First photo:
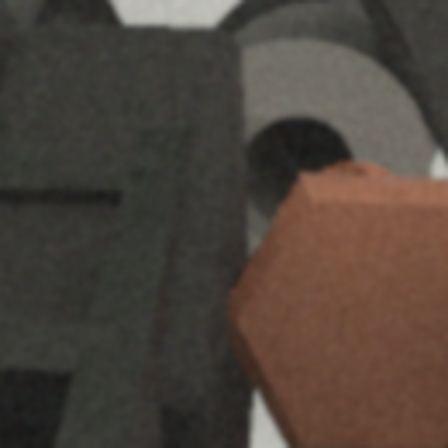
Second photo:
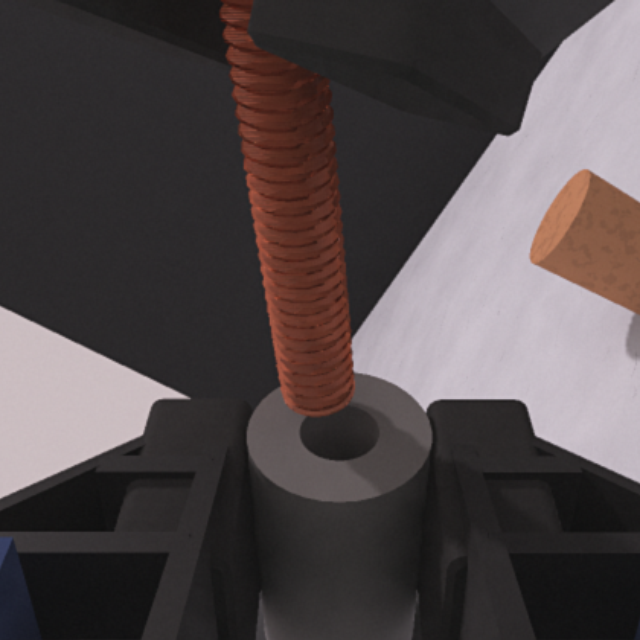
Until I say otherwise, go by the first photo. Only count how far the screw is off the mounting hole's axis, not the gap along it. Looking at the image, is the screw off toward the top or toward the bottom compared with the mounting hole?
It's off toward the bottom of the image.
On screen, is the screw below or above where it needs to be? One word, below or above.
below
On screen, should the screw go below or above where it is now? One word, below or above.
above
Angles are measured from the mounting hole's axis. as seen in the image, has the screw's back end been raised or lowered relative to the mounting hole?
it's been raised.
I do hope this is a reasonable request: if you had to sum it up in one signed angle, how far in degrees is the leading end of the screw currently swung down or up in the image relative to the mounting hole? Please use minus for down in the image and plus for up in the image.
-5°
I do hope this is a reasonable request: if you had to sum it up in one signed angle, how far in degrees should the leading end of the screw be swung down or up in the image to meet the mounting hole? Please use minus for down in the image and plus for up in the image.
+5°
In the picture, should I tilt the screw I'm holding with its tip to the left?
No
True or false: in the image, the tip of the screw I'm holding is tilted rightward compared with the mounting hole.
False
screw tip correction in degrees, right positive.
2
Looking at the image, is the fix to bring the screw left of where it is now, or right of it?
The fix is to bring it left.
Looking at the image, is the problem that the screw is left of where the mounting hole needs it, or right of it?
It's right of it.
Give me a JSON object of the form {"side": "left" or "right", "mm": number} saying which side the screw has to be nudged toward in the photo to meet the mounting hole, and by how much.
{"side": "left", "mm": 3.0}
